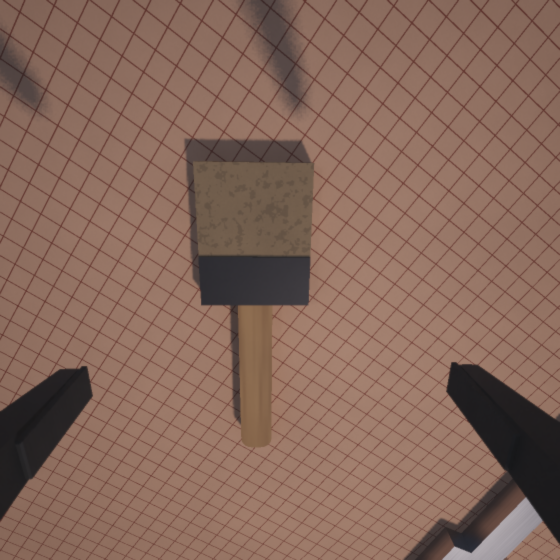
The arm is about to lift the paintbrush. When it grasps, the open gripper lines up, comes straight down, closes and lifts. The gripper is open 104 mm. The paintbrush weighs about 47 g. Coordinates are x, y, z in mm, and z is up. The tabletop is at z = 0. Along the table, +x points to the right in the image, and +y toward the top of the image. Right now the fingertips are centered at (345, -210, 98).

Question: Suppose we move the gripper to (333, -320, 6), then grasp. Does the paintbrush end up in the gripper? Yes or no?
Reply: No

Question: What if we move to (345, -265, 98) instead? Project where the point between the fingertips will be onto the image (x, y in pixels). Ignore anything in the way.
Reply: (272, 518)

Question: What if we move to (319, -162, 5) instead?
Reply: (217, 184)

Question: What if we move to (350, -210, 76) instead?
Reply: (286, 341)

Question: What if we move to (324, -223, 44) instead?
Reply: (223, 334)

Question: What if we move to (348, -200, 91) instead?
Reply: (279, 335)

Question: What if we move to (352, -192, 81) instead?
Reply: (293, 299)

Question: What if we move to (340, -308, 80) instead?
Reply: (261, 551)

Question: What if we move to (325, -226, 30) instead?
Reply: (228, 325)
